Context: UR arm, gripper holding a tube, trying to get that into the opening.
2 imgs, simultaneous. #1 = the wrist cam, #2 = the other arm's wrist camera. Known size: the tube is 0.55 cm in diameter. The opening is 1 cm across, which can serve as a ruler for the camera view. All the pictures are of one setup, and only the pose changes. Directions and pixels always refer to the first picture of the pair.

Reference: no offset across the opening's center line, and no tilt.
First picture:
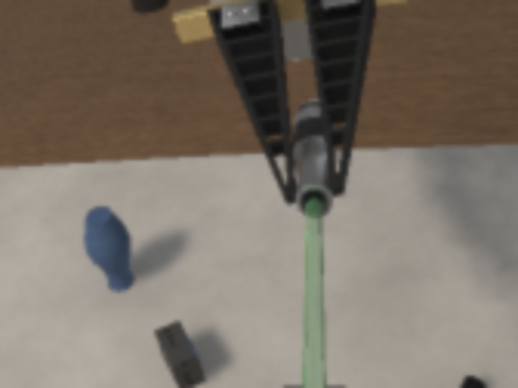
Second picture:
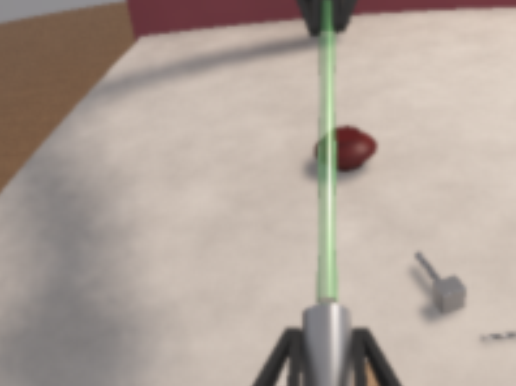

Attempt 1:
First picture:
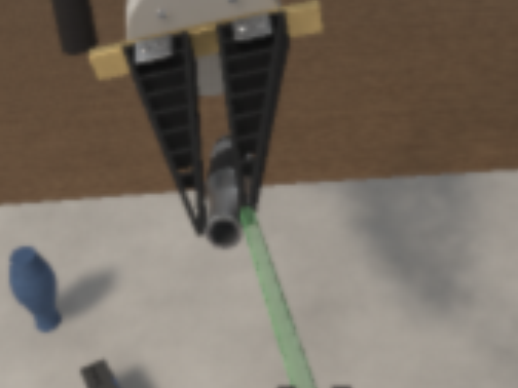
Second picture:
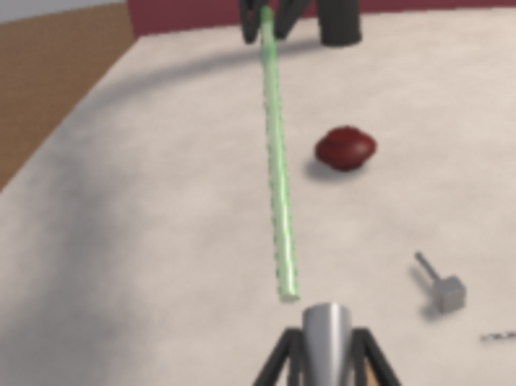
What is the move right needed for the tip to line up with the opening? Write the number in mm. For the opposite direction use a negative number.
-8.1

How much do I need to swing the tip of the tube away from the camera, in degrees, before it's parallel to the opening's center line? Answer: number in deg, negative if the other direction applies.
1

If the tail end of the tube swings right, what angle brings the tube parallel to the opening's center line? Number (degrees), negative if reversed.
-7

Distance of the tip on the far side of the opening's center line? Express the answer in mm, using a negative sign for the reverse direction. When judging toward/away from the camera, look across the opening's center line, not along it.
-8.1
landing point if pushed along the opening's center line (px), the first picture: (247, 212)
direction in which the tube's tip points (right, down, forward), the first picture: [-0.19, -0.36, 0.91]
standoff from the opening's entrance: 1.5 mm

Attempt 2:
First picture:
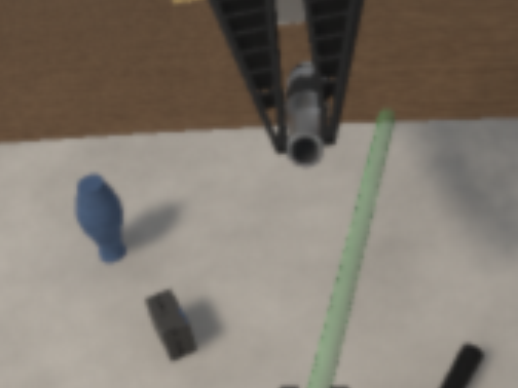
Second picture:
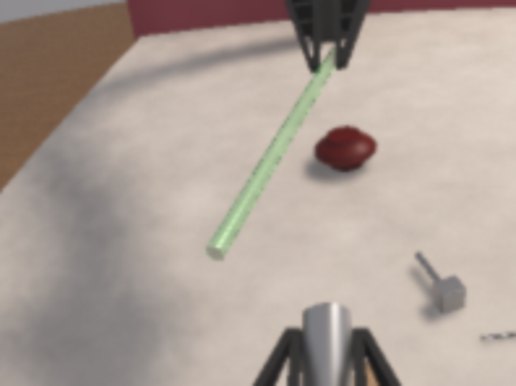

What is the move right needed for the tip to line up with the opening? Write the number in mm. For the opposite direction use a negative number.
-29.5

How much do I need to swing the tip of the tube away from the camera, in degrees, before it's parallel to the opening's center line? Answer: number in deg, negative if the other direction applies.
16

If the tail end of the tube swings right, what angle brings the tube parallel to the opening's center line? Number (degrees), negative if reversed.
14

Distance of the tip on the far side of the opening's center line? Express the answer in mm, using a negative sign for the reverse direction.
-12.1
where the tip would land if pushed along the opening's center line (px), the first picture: (384, 106)
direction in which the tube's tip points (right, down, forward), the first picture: [0.20, -0.64, 0.74]
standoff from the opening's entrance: 12.4 mm

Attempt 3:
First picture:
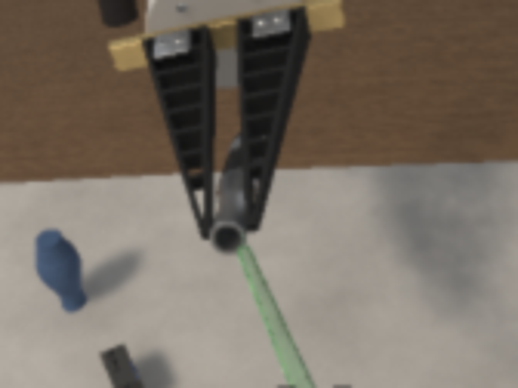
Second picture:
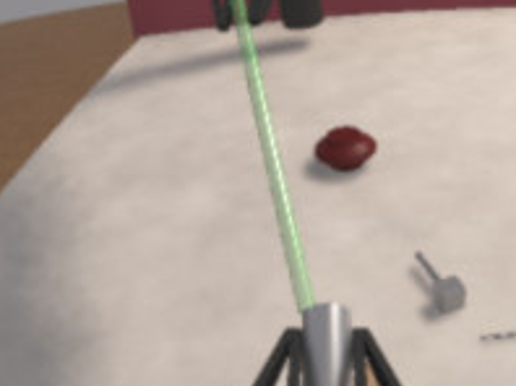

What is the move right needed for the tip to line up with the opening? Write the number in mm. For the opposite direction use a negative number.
-6.7

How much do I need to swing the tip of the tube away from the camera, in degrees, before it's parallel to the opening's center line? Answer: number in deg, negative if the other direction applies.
-11

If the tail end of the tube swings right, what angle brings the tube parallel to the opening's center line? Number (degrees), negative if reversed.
-10

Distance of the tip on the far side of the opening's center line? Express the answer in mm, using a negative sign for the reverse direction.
2.2
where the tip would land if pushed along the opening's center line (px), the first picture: (244, 248)
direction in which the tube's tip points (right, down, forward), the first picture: [-0.20, -0.24, 0.95]
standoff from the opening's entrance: 3.0 mm
